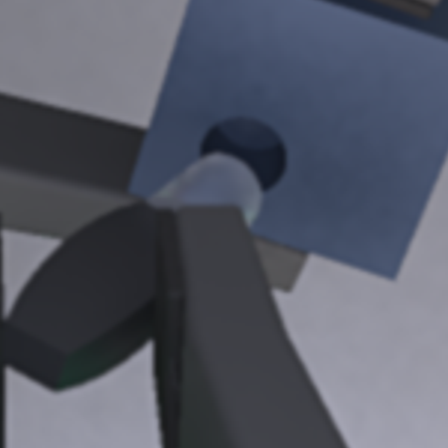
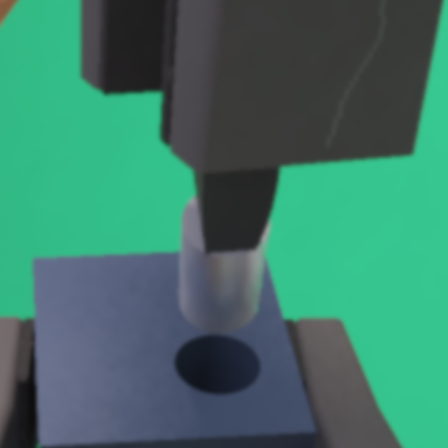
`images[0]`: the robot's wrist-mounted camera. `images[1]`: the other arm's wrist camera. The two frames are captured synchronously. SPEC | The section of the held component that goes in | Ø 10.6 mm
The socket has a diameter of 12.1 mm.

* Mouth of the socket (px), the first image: [243, 156]
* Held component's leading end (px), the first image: [224, 192]
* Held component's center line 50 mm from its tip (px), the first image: [46, 342]
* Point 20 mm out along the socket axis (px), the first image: [223, 227]
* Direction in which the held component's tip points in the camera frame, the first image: [0.45, -0.28, 0.85]
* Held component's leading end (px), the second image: [218, 301]
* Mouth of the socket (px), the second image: [217, 363]
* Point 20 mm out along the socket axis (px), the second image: [226, 252]
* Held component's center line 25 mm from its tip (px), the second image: [228, 182]
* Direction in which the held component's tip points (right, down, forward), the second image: [0.04, 0.59, 0.81]
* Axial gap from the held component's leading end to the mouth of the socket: 12.7 mm
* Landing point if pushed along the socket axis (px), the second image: [212, 370]
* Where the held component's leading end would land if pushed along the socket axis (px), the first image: [236, 148]
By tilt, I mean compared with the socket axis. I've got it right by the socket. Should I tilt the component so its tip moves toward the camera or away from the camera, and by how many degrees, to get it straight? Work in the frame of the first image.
Tip toward the camera, 4°
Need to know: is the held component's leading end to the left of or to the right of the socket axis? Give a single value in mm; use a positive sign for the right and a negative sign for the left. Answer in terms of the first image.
-1.2
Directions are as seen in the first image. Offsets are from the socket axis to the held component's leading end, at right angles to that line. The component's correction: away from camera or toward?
Away from the camera.
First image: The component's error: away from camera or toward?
Toward the camera.
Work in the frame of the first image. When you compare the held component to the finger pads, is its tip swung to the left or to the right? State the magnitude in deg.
Right, 29°
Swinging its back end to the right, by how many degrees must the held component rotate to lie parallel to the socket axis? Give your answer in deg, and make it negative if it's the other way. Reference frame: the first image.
+16
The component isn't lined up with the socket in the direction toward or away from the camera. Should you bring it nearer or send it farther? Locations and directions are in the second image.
Farther
